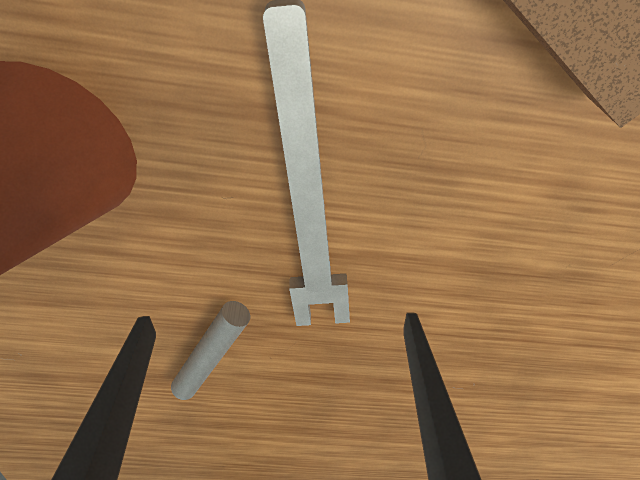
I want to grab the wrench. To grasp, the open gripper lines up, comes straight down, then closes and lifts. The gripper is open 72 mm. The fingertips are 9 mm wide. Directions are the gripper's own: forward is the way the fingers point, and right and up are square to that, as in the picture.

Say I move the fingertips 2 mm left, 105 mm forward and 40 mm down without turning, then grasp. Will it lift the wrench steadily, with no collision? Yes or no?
Yes

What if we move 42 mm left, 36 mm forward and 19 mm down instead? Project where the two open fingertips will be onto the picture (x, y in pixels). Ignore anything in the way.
[77, 279] and [272, 276]

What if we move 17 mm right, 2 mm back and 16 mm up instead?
[200, 291] and [477, 288]
